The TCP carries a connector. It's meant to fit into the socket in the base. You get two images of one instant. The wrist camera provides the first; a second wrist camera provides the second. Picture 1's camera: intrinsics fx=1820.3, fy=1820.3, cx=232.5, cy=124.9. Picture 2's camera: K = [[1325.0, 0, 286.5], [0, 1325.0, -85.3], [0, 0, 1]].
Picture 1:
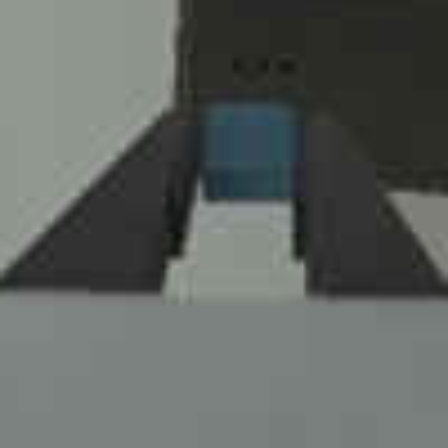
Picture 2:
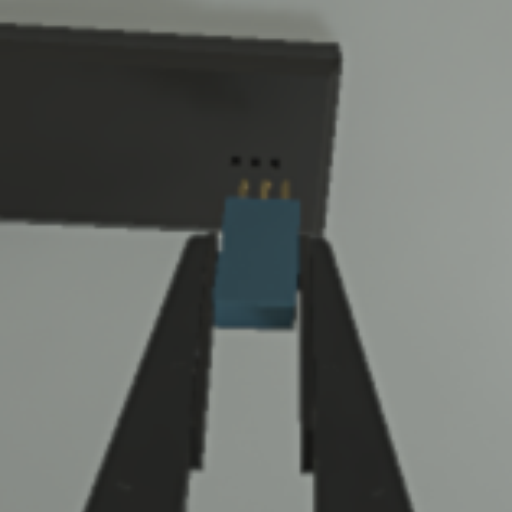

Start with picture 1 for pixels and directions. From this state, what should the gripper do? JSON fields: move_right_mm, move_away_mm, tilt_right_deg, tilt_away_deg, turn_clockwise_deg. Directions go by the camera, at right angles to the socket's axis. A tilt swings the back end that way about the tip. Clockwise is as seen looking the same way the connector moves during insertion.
{"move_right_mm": 0.6, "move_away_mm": -1.5, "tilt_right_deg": -4, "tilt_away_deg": 4, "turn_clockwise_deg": 3}
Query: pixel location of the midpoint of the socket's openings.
(264, 67)
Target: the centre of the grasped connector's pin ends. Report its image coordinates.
(249, 103)
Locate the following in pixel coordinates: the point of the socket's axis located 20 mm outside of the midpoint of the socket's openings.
(248, 131)
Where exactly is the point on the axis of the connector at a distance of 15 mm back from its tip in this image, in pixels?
(248, 148)
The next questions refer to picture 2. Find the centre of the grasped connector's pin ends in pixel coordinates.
(265, 183)
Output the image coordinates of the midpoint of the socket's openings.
(255, 162)
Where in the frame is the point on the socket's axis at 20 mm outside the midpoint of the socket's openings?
(260, 245)
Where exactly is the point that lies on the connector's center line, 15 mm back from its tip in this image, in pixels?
(259, 254)
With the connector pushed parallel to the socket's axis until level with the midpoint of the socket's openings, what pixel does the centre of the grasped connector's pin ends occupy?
(262, 153)
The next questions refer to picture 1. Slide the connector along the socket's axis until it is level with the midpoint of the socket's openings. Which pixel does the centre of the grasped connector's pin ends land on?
(255, 78)
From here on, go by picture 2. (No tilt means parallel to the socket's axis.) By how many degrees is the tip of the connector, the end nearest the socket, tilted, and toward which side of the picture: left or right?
5° to the right
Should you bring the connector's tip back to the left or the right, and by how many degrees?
The left, 5°
